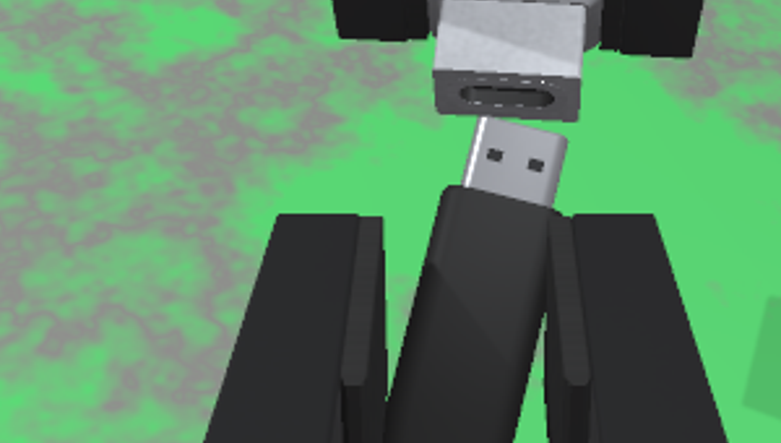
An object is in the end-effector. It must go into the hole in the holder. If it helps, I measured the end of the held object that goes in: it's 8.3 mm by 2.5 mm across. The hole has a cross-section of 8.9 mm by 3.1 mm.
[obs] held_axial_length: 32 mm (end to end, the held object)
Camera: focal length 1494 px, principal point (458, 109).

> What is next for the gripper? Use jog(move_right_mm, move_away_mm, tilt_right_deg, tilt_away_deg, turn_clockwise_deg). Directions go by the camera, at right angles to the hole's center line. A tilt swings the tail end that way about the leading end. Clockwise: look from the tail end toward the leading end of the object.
jog(-1.7, 4.1, 9, -17, -6)
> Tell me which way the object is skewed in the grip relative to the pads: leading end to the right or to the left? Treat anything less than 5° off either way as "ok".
Right
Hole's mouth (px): (506, 96)
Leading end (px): (523, 127)
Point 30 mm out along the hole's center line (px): (478, 403)
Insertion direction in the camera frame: [0.09, -0.84, 0.53]
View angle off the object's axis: 76°
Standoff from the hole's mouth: 5.8 mm
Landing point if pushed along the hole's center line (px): (528, 73)
